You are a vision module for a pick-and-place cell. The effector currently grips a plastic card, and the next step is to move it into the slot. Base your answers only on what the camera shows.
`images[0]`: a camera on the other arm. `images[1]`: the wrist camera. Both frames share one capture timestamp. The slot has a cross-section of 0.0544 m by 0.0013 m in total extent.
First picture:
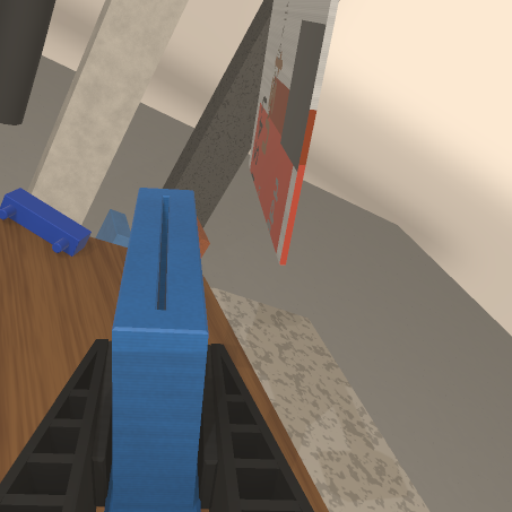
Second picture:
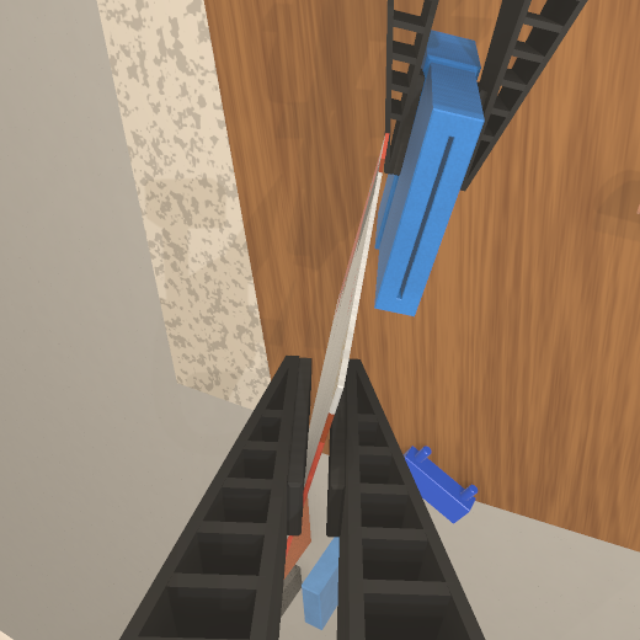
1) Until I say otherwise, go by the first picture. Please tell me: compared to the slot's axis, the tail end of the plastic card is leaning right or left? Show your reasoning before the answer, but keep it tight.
Tip at [262, 204]
30 mm back along its center line: [293, 22]
If it were straight, that would be at [286, 21]
The difference has a component of 7.6 px right
At about 6.36 px/mm, that's 7.6 / 6.36 = 1.2 mm
Its tail end leans asin(1.2 / 30) = 2° that way, so its tip points left
So: Right
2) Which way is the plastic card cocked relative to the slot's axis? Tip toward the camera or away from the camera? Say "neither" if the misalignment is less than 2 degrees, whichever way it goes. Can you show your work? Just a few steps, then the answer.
Tip at [262, 204]
30 mm back along its center line: [293, 22]
If it were straight, that would be at [286, 21]
The difference has a component of 0.0 px toward the camera
At about 0.61 px/mm, that's 0.0 / 0.61 = 0.0 mm
Its tail end leans asin(0.0 / 30) = 0° that way
So: neither
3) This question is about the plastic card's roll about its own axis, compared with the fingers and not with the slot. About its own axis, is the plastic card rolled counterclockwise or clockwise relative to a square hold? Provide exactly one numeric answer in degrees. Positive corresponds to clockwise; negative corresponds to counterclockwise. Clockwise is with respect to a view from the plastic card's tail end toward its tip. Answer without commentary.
+9
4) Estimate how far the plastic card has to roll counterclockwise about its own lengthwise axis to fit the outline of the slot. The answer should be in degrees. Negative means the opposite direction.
+2
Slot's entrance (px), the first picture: [164, 239]
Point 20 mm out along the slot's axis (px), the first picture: [169, 132]
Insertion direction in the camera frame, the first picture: [-0.06, 0.88, 0.48]
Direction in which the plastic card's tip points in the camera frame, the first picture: [-0.10, 0.87, 0.48]
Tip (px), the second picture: [360, 225]
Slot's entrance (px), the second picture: [422, 226]
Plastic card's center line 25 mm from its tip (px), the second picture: [349, 279]
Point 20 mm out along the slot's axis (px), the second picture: [423, 267]
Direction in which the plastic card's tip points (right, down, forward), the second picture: [0.11, -0.65, 0.75]
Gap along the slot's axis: 8.3 mm
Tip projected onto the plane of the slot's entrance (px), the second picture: [362, 210]
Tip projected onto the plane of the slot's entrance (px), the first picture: [257, 246]
